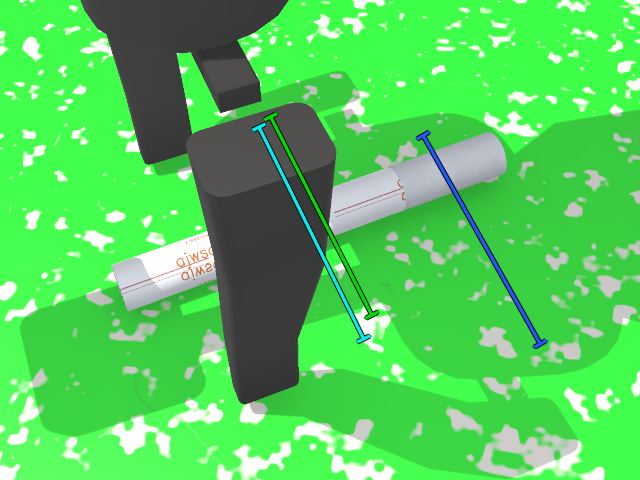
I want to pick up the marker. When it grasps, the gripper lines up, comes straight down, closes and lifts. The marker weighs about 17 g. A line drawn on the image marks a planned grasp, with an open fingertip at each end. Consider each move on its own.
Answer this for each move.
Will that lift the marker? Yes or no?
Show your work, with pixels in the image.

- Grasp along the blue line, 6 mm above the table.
Open fingertips: [423, 135] and [540, 343]
Way in: clear.
The fingers overlap it by 10 mm from their tips.
Width at the pads: 17 mm
Once gripped, the pads press on it head-on.
Weight: about 17 g
Center of mass: [317, 216], 50 mm horizontally from the middle of where it's gripped
The pads can hold that.
Answer: Yes

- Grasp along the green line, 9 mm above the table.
Open fingertips: [270, 116] and [371, 315]
Way in: clear.
The fingers overlap it by 7 mm from their tips.
Width at the pads: 16 mm
Once gripped, the pads press on it about 10° from head-on.
Weight: about 17 g
Center of mass: [317, 216], 1 mm horizontally from the middle of where it's gripped
The pads can hold that.
Answer: Yes
